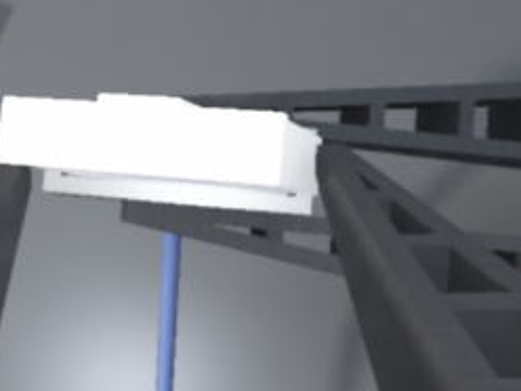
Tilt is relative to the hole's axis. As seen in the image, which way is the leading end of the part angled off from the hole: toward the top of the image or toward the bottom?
bottom

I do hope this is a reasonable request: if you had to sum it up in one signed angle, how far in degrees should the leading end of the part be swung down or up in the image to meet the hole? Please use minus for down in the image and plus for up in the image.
+2°

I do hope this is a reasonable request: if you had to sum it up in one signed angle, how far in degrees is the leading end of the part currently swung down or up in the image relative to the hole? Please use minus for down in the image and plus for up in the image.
-2°

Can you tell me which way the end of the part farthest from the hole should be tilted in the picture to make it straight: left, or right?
Right

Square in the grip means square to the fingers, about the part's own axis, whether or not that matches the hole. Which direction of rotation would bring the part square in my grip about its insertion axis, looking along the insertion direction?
Counterclockwise

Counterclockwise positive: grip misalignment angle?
-8°

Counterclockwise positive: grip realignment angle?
+8°

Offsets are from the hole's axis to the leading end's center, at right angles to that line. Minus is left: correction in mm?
-2.4 mm

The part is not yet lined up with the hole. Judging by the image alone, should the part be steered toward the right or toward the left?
Toward the left
